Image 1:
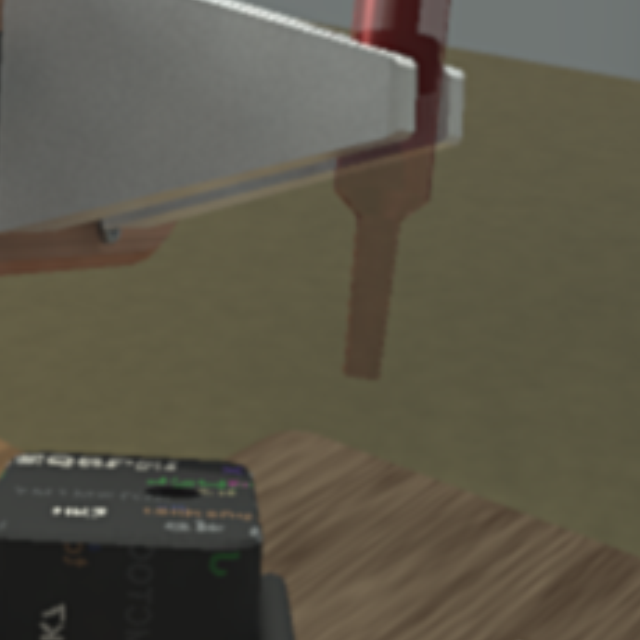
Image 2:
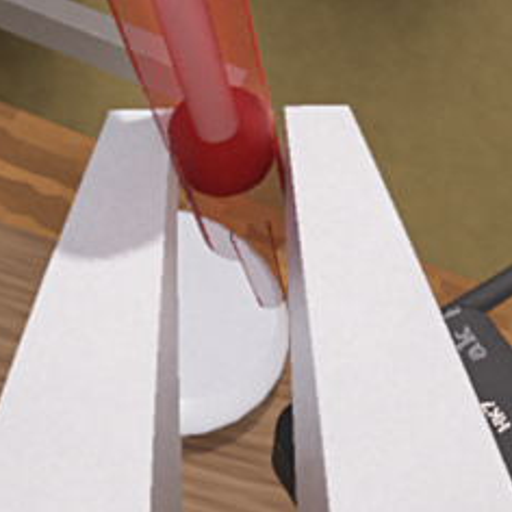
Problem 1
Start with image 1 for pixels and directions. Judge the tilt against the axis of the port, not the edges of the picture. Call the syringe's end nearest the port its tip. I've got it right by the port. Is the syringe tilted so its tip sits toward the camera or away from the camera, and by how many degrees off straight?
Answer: Tip toward the camera, 8°
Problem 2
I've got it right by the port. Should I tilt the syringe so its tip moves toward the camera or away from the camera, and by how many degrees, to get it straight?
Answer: Tip away from the camera, 8°
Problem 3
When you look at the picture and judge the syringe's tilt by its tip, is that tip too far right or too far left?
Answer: The tip is too far left.
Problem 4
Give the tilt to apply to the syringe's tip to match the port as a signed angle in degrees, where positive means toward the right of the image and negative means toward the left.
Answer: +5°
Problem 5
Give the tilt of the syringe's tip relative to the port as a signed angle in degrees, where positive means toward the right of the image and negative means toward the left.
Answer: -5°
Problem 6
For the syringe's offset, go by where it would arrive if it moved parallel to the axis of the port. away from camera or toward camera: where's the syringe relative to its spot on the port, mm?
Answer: away from camera, 13 mm
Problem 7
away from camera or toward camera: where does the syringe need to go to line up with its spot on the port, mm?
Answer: toward camera, 13 mm
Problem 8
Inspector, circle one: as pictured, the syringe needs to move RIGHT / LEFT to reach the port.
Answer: Left
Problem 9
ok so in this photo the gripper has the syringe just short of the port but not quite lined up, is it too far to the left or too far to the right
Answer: too far to the right
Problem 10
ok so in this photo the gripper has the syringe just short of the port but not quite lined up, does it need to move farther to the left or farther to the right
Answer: farther to the left
